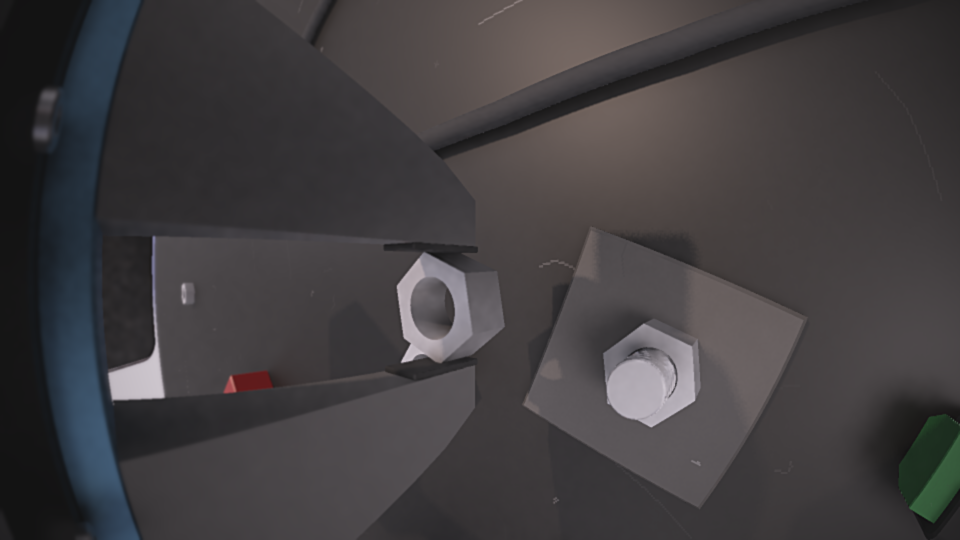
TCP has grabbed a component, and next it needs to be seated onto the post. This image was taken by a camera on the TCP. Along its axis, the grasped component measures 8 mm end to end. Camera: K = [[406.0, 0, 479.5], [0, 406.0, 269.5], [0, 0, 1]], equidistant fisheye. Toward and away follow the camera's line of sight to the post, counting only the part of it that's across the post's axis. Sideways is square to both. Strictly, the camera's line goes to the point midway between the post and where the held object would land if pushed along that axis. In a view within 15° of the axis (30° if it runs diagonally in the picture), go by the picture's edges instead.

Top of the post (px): [634, 390]
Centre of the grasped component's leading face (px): [465, 303]
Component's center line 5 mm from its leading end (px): [446, 306]
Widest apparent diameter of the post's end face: 61 px
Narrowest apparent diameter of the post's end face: 59 px
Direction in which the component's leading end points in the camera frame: [0.63, -0.04, 0.78]
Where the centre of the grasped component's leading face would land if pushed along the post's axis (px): [476, 302]
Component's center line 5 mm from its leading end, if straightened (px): [447, 305]

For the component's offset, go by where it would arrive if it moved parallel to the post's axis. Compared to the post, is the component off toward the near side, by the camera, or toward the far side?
Toward the far side, 23 mm.

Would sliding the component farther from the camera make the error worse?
Yes

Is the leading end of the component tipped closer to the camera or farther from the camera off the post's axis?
Closer

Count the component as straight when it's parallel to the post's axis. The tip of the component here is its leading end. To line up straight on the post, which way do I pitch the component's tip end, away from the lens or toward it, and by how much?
Away from the lens, 2.8°
